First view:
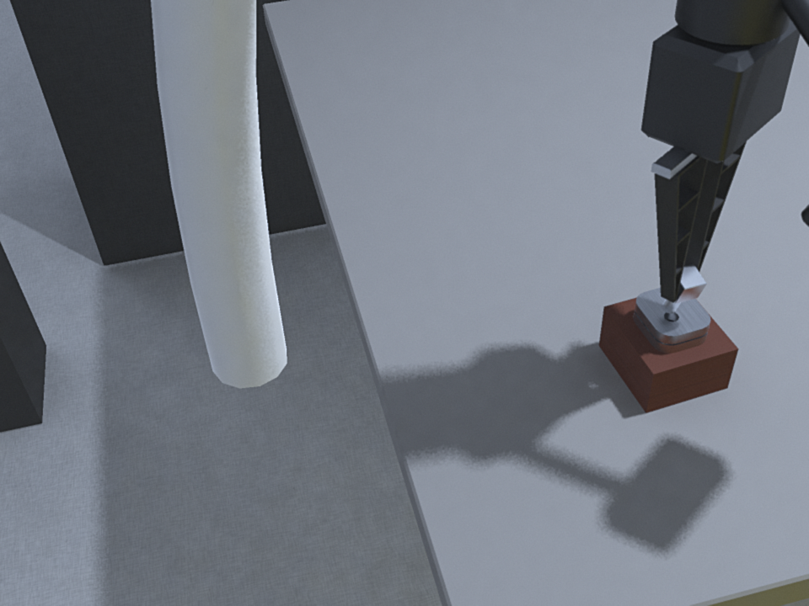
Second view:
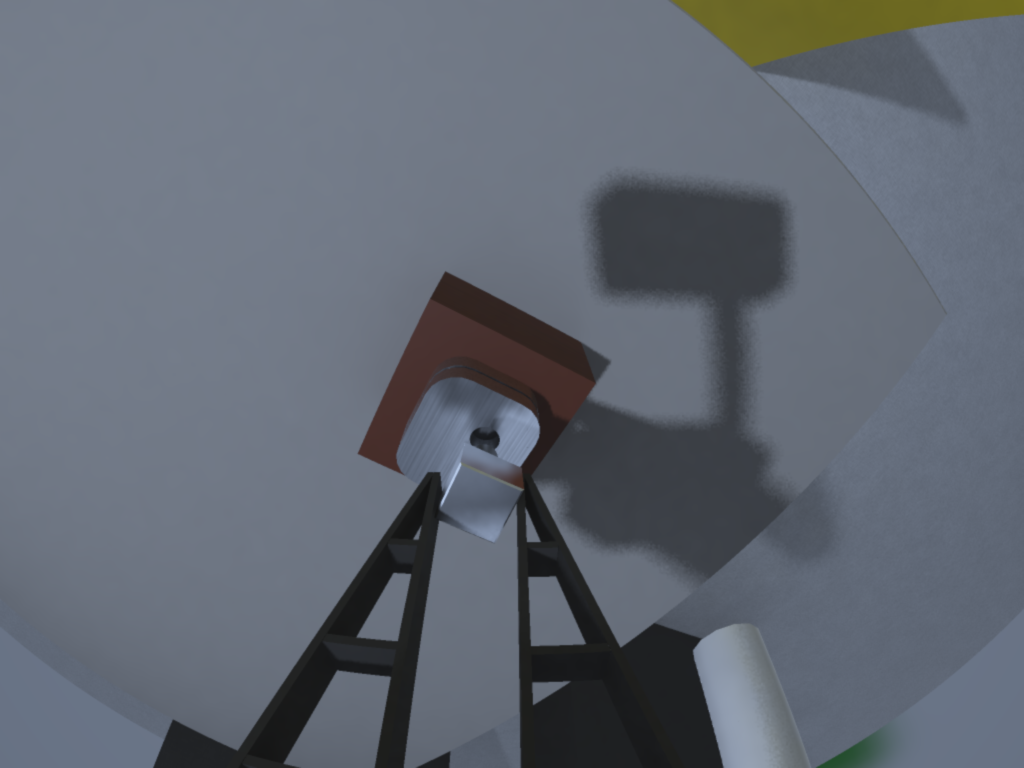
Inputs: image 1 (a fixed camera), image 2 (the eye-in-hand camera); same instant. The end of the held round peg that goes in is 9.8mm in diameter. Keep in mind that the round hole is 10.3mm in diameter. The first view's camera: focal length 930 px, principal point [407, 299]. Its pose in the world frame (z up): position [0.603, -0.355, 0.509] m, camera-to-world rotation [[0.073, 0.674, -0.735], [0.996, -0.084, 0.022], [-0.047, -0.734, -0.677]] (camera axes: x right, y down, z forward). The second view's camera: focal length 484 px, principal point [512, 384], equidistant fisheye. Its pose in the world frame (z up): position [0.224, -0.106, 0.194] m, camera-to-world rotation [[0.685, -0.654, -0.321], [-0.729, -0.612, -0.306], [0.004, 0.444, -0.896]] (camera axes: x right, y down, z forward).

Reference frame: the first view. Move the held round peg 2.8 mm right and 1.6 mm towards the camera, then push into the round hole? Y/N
No. Swing the held round peg's tail end 14° left and 7° away from the camera, pivoting on its tip. Then make that move, and push it straight in.
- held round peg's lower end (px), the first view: [668, 307]
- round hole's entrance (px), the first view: [671, 316]
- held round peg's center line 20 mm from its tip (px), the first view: [679, 290]
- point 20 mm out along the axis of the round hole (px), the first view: [675, 295]
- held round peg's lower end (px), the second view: [483, 458]
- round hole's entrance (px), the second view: [484, 439]
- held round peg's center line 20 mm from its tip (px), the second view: [480, 481]
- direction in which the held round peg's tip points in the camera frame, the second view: [-0.02, -0.19, 0.98]
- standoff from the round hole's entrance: 6.3 mm
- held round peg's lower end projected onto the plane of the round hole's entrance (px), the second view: [484, 447]
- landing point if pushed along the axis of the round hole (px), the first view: [667, 314]
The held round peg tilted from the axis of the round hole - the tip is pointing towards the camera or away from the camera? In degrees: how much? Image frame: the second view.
15° away
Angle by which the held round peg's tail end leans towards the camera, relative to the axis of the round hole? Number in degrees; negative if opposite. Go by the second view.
15
